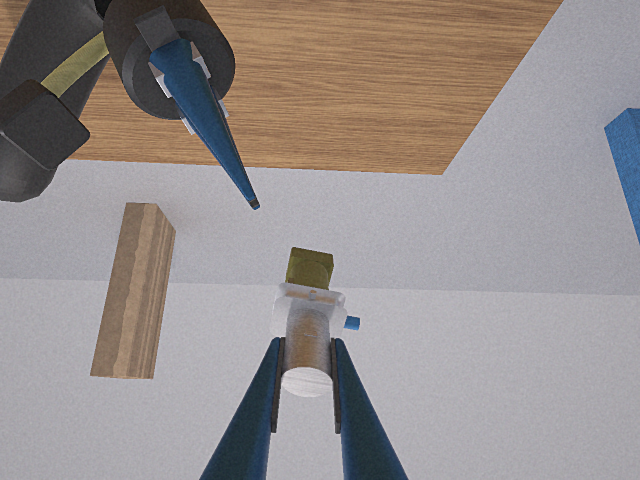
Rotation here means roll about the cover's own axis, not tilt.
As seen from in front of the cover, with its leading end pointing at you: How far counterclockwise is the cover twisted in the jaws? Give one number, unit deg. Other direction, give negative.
11
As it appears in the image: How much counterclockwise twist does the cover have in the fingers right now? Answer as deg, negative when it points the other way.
-11
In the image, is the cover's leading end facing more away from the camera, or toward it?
away
